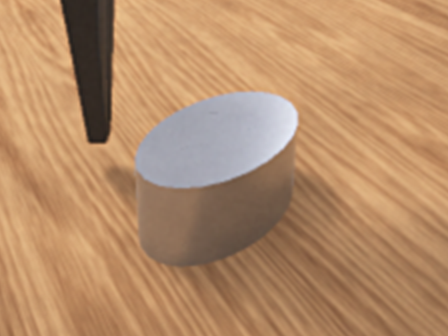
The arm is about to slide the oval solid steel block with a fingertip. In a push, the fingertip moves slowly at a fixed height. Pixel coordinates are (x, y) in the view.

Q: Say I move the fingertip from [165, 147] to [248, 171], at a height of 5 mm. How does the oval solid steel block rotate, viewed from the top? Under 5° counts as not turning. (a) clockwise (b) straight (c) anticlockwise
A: a
